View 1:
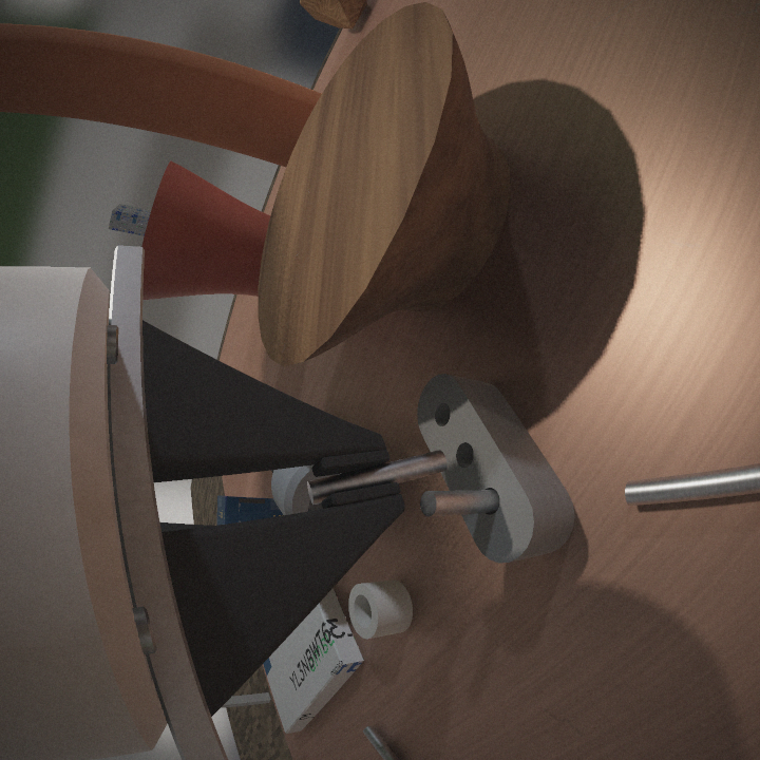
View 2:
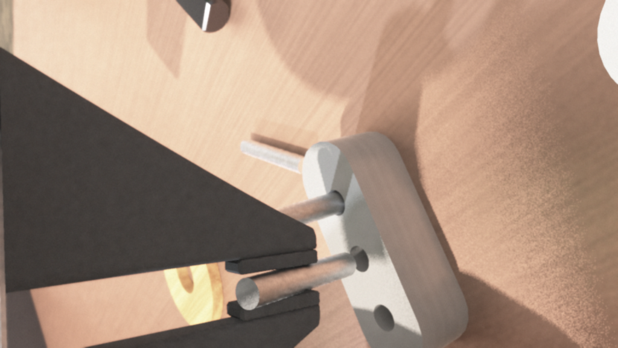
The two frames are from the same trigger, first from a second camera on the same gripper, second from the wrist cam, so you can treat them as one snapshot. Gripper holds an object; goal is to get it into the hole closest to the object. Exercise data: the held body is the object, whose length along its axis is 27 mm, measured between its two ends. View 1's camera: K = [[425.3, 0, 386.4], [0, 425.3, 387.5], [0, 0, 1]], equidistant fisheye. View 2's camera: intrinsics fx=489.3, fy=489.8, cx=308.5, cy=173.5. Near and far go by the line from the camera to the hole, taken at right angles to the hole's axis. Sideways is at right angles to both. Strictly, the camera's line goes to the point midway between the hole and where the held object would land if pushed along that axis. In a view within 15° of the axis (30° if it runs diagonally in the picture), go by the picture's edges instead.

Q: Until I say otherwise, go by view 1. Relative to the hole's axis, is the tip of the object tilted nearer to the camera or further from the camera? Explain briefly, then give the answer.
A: If it were straight, the object would be seen about 50° from end-on
It's seen about 64° from end-on
Its rear end leans 64 - 50 = 14° further from the camera, so its tip points nearer to the camera
Final answer: nearer

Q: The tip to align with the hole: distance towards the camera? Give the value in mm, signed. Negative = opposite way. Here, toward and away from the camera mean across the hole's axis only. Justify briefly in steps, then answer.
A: View 1: tip at x=441, y=460, hole at x=464, y=455
View 2: tip at x=345, y=264, hole at x=359, y=259
Let g be the gap along the axis, d the offset away from view 1's camera, and s the offset downward in view 1
s ≈ 1.3 mm
In view 1 it looks 4.6 mm out along the axis: 0.73 g + 0.69 d - 0.01 s = 4.6
In view 2 it looks 2.7 mm out along the axis: 0.77 g - 0.47 d - 0.43 s = 2.7
Solving: g = 5.1 mm, d = 1.3 mm
Final answer: 1.3

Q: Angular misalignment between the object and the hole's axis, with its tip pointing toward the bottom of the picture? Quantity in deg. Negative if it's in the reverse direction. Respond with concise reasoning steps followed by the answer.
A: Tip at x=441, y=460
20 mm back along its center line: x=346, y=484
If it were straight, that would be at x=354, y=455
The difference has a component of 30.7 px toward the bottom of the picture
At about 5.49 px/mm, that's 30.7 / 5.49 = 5.6 mm
Its rear end leans asin(5.6 / 20) = 16° that way, so its tip points toward the top of the picture
Final answer: -16

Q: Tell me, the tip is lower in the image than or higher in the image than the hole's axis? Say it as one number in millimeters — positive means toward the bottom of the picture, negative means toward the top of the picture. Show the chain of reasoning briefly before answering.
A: Tip at x=441, y=460, hole at x=464, y=455
Gap along the axis ≈ 5.1 mm
Pushed straight in, it lands at x=459, y=461
Its miss has a component of 6.4 px toward the bottom of the picture
Scale that way ≈ 4.79 px/mm
Offset = 6.4 / 4.79 = 1.3 mm
Final answer: 1.3
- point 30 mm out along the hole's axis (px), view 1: x=333, y=445
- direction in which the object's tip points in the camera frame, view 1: [0.92, -0.17, 0.35]
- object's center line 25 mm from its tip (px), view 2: x=256, y=290
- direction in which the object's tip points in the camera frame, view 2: [0.57, 0.00, 0.82]
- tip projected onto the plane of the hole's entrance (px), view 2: x=365, y=256

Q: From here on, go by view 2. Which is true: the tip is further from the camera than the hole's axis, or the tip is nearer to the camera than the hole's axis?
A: nearer
